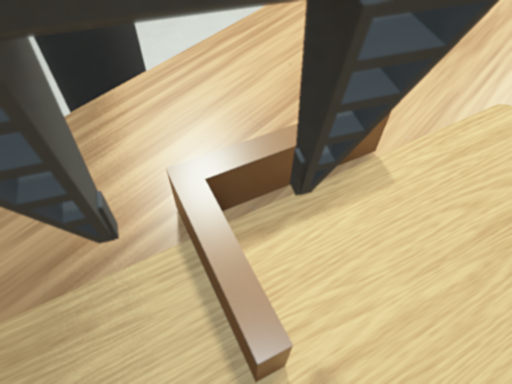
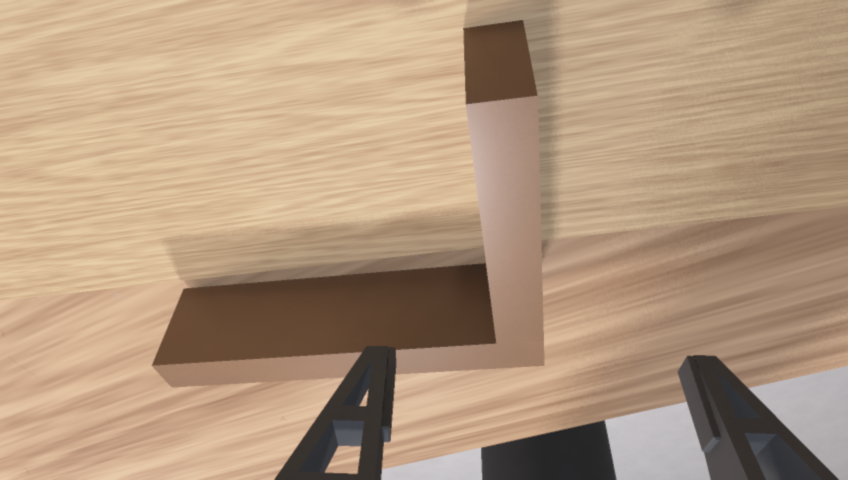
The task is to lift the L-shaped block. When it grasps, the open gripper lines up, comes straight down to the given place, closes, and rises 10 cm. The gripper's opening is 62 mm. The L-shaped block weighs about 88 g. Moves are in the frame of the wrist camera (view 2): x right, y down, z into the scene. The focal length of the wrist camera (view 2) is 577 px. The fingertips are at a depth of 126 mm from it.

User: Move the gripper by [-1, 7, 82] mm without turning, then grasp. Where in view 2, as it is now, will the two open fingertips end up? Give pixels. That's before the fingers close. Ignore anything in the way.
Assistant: [403, 329] and [575, 334]

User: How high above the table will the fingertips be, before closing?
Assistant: 10 mm

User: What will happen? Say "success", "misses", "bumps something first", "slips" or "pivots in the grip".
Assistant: bumps something first

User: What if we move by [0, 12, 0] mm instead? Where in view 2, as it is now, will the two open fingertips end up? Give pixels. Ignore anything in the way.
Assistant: [396, 409] and [681, 418]

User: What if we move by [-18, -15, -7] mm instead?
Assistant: [305, 287] and [607, 295]
